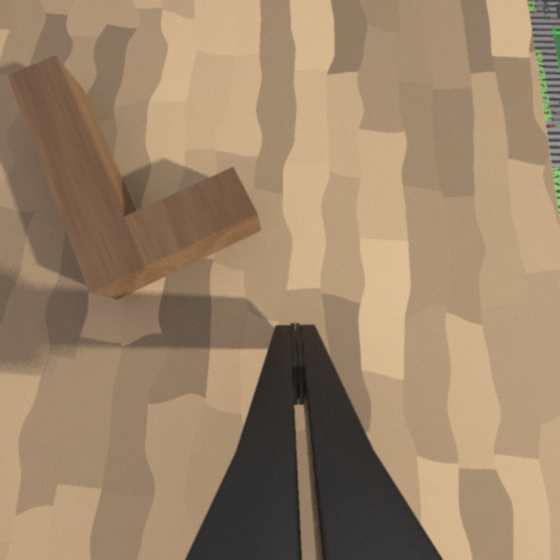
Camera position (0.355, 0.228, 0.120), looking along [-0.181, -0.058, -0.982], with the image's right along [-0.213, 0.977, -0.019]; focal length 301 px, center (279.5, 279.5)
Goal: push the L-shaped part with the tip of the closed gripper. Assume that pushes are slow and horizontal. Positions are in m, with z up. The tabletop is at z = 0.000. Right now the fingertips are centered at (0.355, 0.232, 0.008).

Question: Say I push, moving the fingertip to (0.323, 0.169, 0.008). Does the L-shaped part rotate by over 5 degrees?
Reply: No.
